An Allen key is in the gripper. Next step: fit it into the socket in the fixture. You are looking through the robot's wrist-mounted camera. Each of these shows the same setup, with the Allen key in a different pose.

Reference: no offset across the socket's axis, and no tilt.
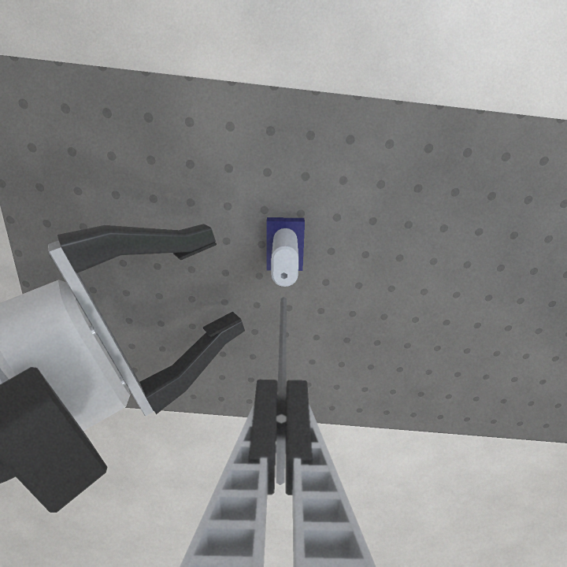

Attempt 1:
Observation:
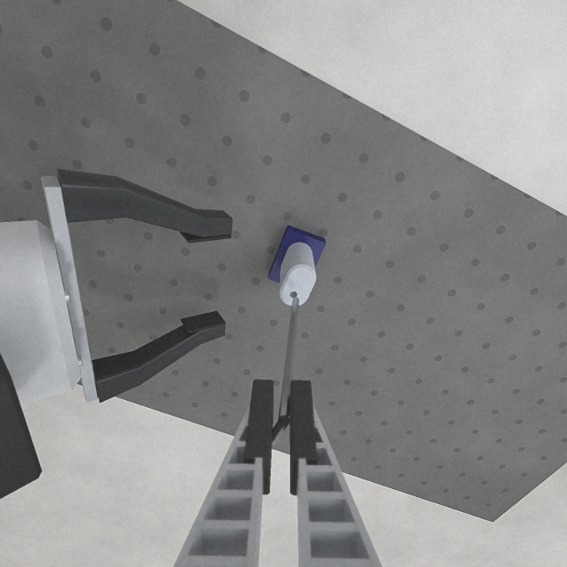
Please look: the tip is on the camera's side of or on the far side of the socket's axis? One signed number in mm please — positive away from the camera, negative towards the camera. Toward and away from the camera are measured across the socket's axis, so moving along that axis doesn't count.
-1.0
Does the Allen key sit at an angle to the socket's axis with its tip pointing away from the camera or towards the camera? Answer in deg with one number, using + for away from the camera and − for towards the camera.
0
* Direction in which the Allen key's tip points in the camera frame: [0.08, -0.45, 0.89]

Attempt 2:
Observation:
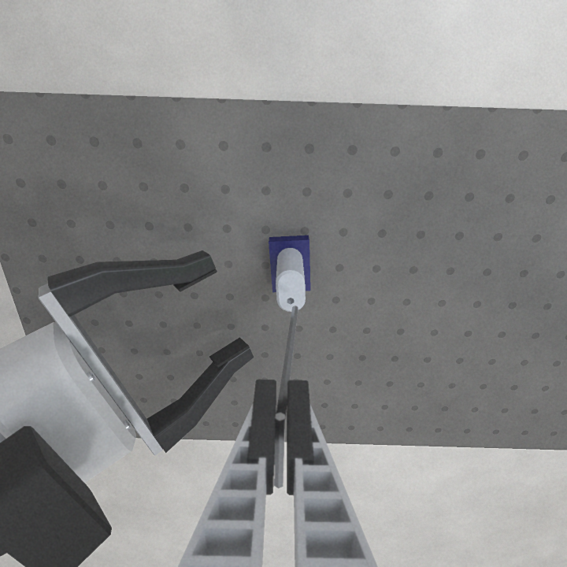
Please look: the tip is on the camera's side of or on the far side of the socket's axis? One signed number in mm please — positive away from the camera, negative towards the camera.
-1.5
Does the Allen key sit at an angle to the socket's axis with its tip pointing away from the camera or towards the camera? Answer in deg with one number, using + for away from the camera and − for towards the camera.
+4
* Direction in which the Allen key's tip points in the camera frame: [0.09, -0.38, 0.92]

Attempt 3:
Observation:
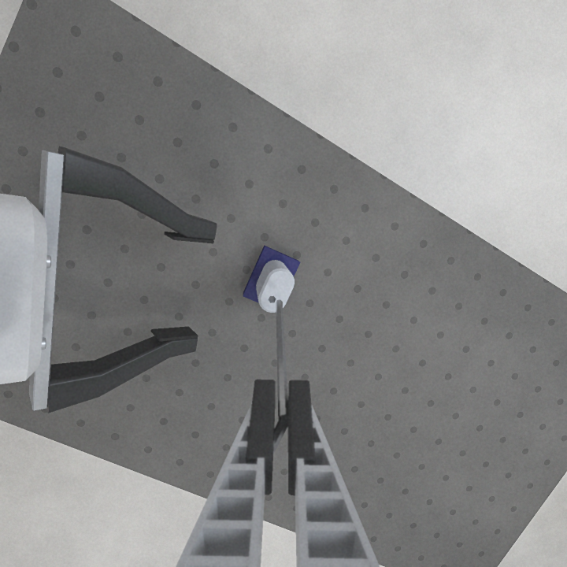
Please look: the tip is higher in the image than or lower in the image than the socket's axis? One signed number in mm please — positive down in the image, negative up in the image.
-1.2
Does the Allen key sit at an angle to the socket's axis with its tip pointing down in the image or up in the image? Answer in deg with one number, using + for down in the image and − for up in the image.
-14
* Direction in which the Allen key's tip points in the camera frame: [-0.03, -0.43, 0.90]

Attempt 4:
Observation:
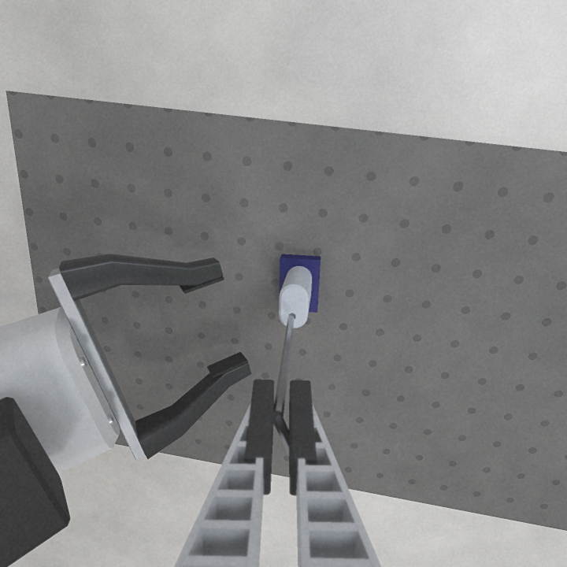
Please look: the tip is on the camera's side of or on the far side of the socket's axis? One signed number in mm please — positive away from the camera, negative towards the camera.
-1.2
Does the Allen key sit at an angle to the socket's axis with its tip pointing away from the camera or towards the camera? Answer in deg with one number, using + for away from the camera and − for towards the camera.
+3
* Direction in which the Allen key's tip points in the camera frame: [0.07, -0.30, 0.95]

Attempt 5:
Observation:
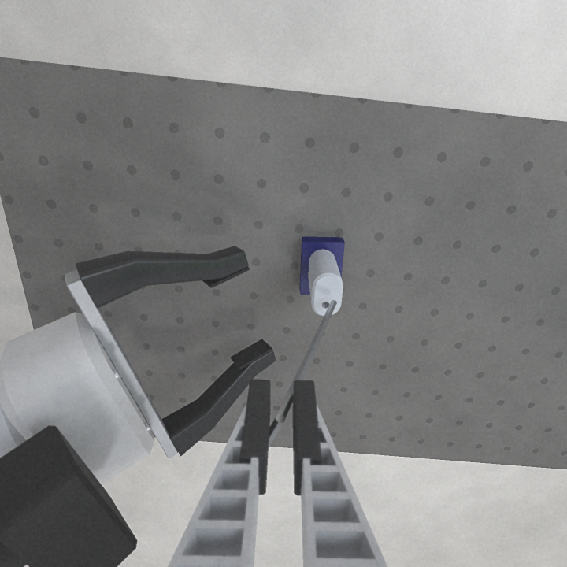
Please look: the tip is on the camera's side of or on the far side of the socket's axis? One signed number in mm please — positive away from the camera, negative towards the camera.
-3.8
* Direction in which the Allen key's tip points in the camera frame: [0.34, -0.43, 0.84]

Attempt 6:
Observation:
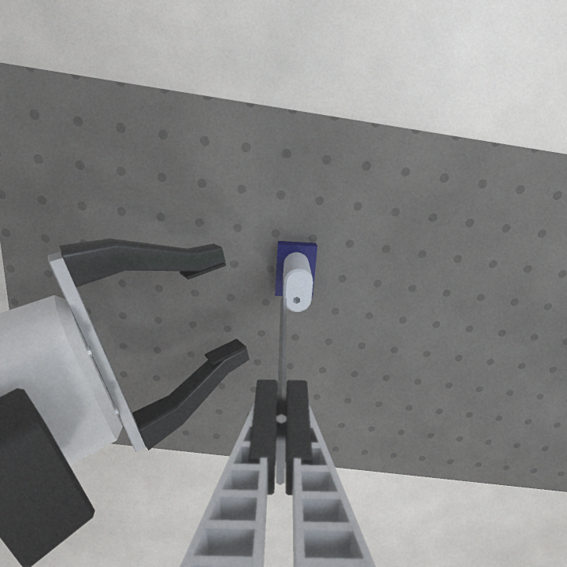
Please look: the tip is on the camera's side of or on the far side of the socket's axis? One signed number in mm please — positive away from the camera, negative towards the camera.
-6.2
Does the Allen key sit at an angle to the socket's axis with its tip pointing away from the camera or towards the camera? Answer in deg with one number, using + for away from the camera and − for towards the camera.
-6
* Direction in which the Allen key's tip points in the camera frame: [0.01, -0.45, 0.89]

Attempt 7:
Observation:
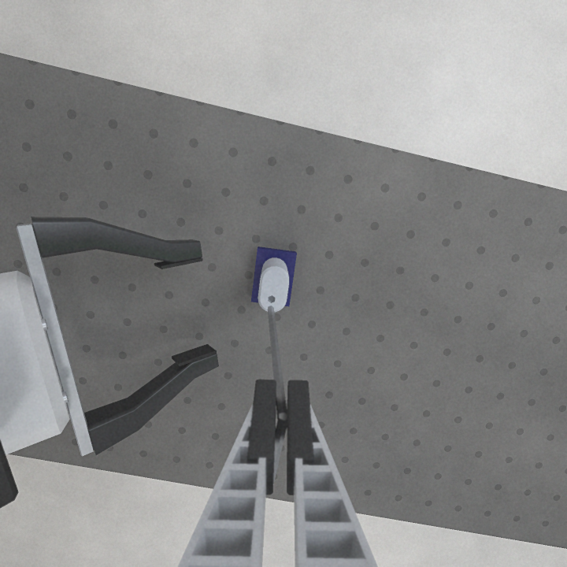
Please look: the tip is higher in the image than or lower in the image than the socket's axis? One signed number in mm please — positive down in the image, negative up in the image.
+2.6
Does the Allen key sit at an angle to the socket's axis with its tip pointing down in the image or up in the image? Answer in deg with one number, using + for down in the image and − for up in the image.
-10
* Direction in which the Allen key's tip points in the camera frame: [-0.08, -0.38, 0.92]
